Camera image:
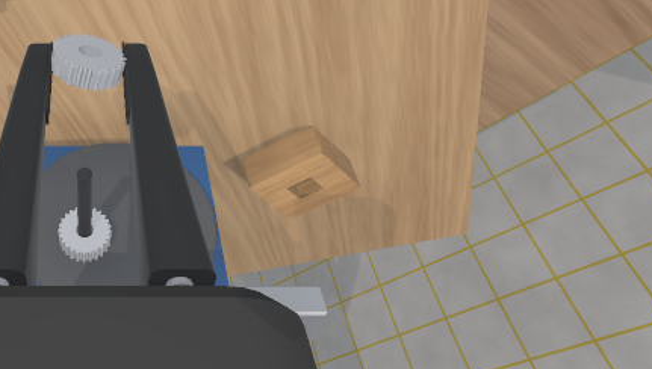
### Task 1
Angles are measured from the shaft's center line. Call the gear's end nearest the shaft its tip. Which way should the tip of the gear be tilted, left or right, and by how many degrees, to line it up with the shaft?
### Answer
Right, 12 degrees
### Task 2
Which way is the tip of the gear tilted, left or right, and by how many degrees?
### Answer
Left, 12 degrees
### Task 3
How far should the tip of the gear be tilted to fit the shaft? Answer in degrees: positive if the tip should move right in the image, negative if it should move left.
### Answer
+12°
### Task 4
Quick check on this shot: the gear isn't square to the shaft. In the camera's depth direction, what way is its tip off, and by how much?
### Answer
Toward the camera, 15°
